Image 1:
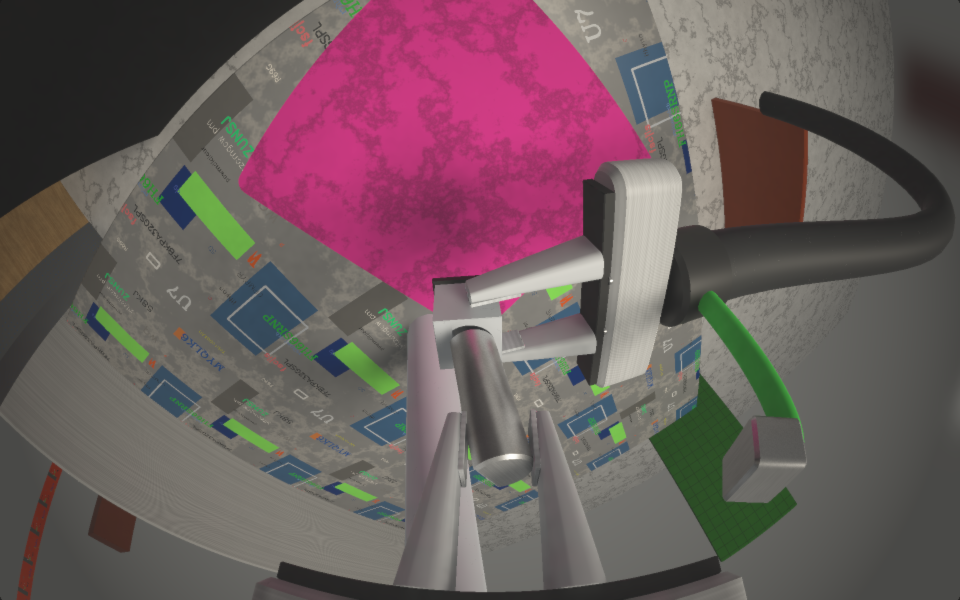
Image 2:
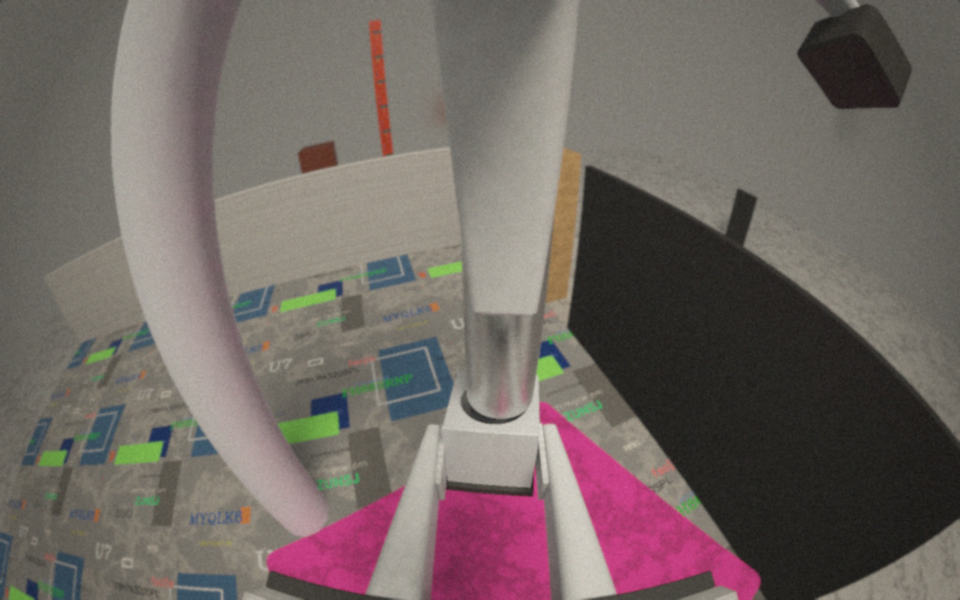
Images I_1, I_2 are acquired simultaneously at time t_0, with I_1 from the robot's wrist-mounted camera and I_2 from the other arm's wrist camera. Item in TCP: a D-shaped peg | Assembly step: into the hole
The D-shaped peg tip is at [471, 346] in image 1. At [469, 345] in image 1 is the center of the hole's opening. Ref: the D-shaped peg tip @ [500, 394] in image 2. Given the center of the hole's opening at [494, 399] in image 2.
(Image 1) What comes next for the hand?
Tilt the D-shaped peg's tail end 7° to the left, pivoting on its tip. Twist it 24° clockwise, as seen from its tail end. Shift the D-shaped peg 0.9 mm to the left and 2.0 mm away from the viewer. Then slide it straight in.
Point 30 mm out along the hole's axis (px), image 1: [472, 392]
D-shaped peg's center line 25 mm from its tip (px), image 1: [480, 385]
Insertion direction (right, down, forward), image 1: [-0.07, -0.57, 0.82]
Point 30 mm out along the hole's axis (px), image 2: [496, 327]
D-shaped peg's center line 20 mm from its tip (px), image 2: [502, 352]
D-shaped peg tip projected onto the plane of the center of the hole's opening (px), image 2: [499, 401]
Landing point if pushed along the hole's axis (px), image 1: [470, 342]
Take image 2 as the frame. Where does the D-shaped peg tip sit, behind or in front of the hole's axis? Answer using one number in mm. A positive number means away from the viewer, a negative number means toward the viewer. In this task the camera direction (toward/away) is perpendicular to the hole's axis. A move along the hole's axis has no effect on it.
-1.0
